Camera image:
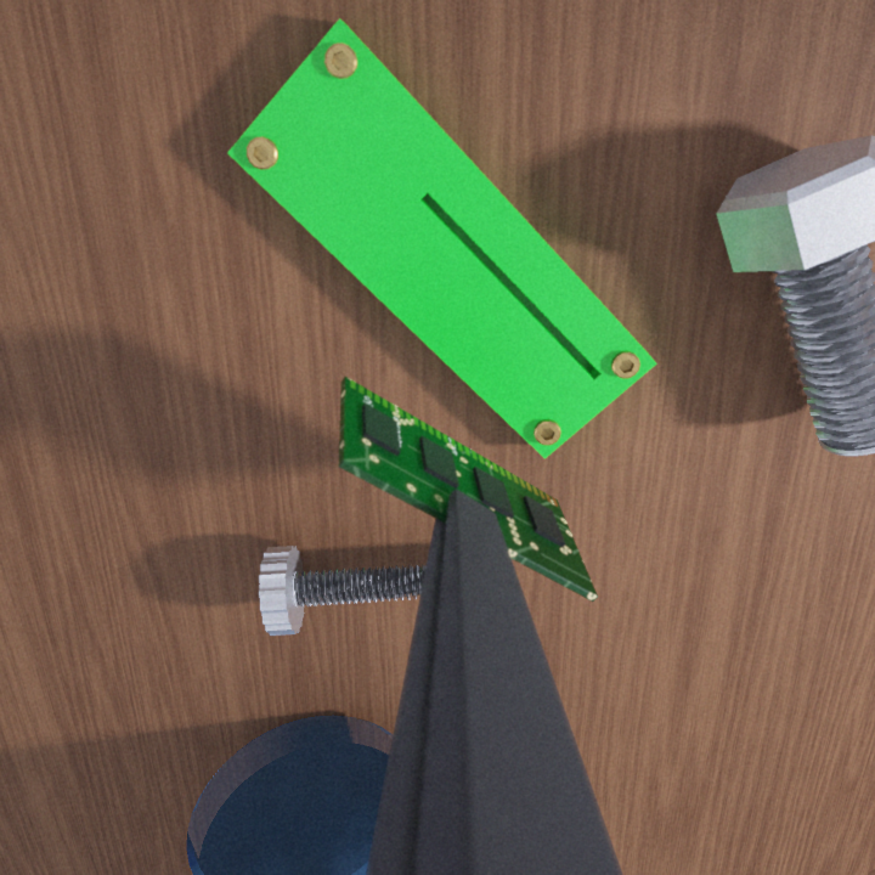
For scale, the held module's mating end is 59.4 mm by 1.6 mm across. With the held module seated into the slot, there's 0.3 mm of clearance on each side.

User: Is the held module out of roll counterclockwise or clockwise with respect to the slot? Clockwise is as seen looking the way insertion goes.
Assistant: Counterclockwise
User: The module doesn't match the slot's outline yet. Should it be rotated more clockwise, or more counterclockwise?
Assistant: It should be rotated more clockwise.
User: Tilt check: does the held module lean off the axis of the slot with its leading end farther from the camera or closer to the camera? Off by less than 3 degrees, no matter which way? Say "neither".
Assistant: Closer
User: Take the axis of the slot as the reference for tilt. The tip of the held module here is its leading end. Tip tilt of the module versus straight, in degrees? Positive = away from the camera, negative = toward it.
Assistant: -7°
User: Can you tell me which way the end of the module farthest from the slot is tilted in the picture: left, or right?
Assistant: Right
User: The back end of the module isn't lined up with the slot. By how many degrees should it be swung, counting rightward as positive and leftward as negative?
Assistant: -4°
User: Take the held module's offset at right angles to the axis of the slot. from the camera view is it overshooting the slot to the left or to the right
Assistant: to the left
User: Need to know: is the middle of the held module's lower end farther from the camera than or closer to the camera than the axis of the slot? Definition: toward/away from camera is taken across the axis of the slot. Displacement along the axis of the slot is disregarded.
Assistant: Farther
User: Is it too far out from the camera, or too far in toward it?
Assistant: Too far out from the camera, 27 mm.
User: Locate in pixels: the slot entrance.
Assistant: [514, 291]
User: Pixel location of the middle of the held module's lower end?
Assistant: [455, 443]
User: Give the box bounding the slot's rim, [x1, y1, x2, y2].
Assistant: [421, 194, 599, 379]
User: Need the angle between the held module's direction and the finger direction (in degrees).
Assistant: 8 degrees
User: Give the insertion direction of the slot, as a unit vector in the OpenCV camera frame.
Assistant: [0.00, -0.41, 0.91]
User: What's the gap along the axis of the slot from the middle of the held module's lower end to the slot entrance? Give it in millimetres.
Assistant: Hard to tell when looking along the axis: probably 12 to 31 mm. A side view would help.
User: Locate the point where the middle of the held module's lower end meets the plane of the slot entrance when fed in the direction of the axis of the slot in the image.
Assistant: [453, 410]
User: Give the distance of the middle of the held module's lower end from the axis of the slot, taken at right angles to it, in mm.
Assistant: 33 mm
